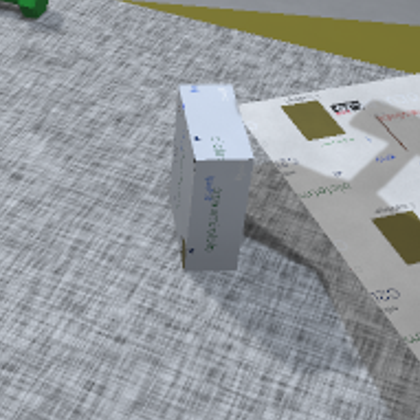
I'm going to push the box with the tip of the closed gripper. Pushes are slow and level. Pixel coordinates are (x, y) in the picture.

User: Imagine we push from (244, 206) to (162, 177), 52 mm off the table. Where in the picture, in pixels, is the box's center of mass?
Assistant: (207, 178)

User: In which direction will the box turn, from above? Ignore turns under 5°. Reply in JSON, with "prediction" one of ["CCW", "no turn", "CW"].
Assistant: {"prediction": "CW"}
